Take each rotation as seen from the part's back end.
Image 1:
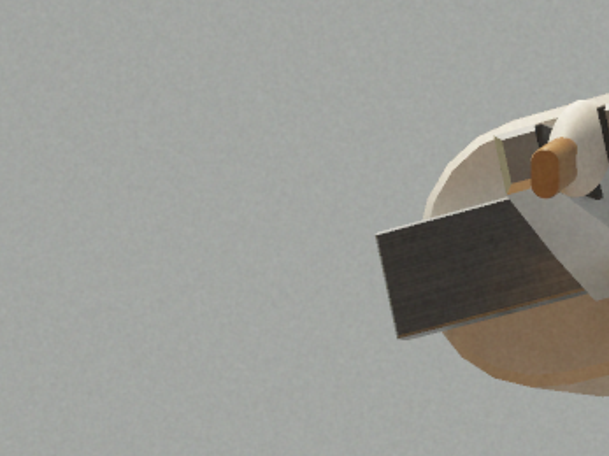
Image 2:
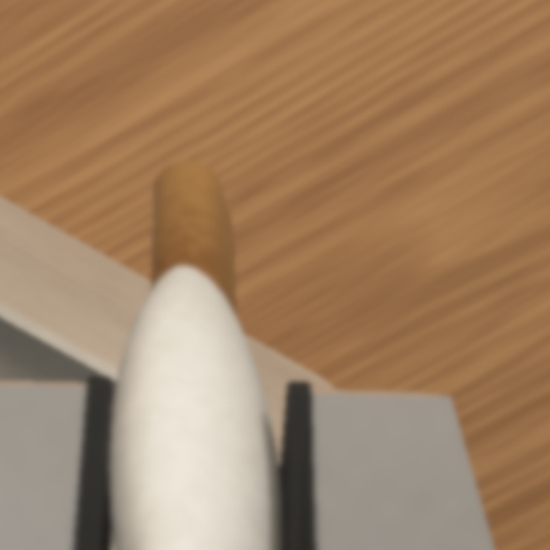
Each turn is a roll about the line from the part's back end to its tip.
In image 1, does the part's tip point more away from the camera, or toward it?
toward
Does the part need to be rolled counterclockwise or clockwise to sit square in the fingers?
clockwise
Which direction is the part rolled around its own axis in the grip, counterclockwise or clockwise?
counterclockwise
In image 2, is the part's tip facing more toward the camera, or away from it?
away
